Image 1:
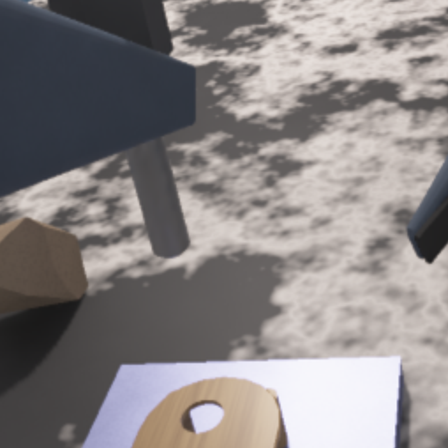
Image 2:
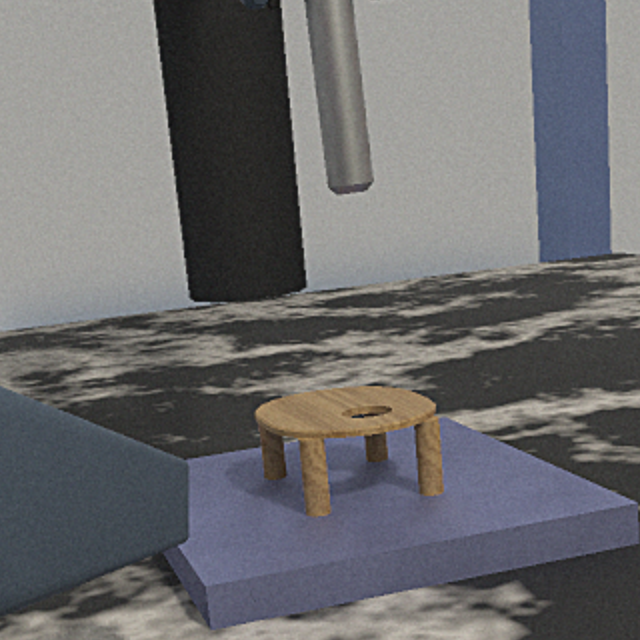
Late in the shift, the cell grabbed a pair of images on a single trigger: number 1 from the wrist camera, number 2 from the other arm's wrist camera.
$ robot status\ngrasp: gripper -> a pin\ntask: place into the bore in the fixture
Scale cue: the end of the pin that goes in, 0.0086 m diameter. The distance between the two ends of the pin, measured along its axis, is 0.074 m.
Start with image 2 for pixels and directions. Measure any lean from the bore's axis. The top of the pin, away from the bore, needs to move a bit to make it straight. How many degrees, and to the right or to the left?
2° to the right
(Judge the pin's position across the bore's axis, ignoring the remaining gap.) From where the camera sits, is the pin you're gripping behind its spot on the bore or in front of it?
In front
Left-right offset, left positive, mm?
-1 mm
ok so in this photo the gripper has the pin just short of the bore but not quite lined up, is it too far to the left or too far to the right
too far to the right
